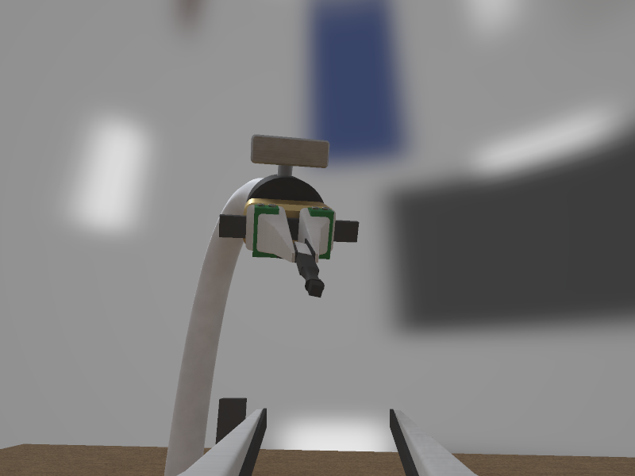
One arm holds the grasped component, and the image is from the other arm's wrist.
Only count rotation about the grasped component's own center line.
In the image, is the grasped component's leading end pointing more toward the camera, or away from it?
toward
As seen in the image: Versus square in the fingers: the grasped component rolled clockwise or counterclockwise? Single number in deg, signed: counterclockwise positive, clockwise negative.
-10.6
